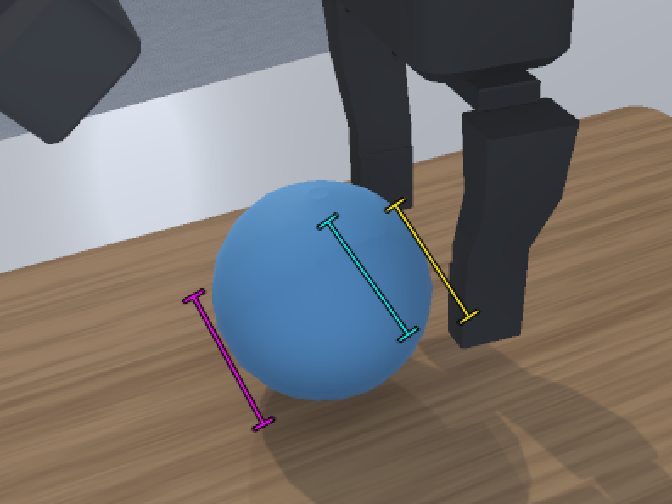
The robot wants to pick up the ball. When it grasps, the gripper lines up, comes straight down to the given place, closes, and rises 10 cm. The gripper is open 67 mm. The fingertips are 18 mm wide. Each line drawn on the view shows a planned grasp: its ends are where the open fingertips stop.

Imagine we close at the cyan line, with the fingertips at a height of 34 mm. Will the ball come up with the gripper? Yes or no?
Yes
